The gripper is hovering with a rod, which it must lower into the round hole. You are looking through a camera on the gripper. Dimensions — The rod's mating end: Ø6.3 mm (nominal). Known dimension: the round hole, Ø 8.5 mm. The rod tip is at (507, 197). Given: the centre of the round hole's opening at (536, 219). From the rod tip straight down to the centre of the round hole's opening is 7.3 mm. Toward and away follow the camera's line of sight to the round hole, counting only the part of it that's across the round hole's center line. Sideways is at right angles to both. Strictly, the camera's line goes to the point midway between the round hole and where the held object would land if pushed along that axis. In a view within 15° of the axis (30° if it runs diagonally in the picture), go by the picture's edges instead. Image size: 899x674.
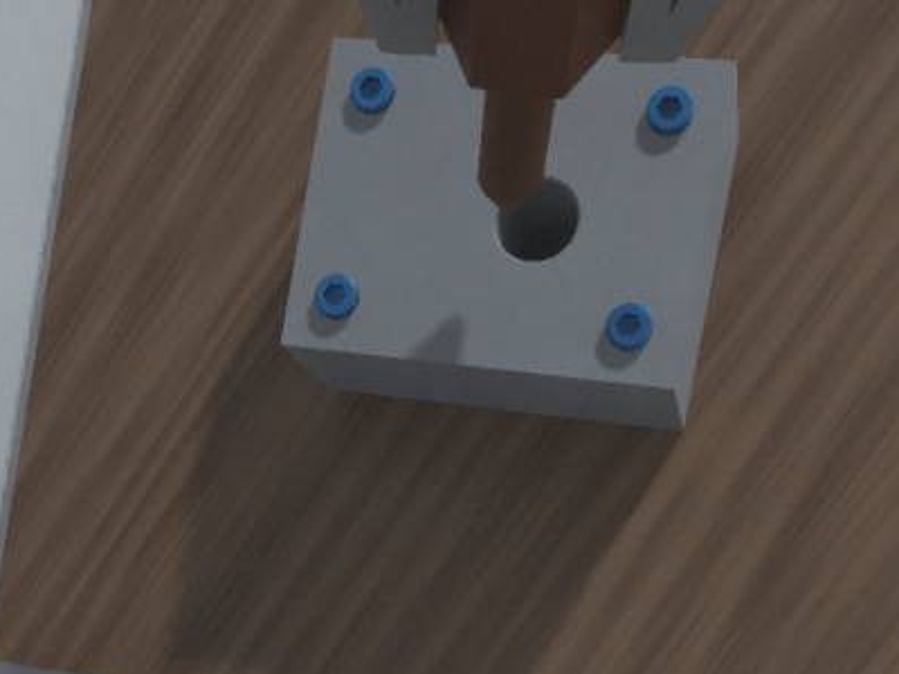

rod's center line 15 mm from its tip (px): (518, 105)
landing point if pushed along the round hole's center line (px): (518, 221)
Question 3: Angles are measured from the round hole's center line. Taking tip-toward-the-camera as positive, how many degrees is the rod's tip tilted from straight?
7 degrees
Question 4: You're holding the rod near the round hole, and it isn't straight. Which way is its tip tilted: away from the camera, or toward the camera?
toward
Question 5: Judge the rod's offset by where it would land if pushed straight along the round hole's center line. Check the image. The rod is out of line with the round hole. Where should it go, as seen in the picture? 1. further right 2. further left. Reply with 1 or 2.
1
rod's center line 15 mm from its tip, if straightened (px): (483, 140)
